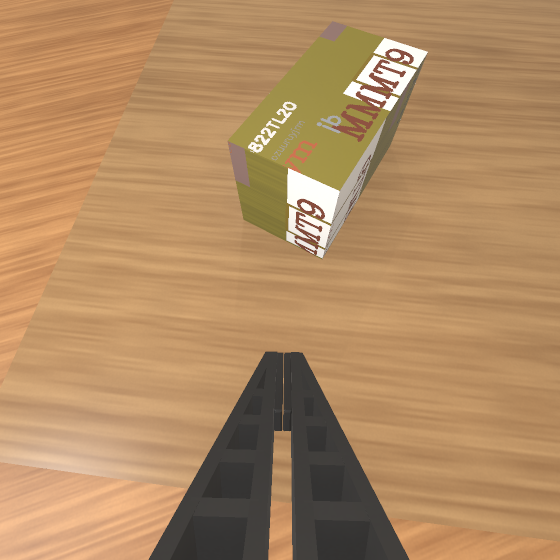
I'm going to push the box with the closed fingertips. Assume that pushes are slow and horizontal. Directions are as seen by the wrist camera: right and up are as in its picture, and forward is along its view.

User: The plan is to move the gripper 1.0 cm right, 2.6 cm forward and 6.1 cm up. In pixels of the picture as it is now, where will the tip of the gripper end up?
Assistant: [306, 206]

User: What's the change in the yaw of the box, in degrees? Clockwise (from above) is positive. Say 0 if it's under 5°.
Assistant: 0
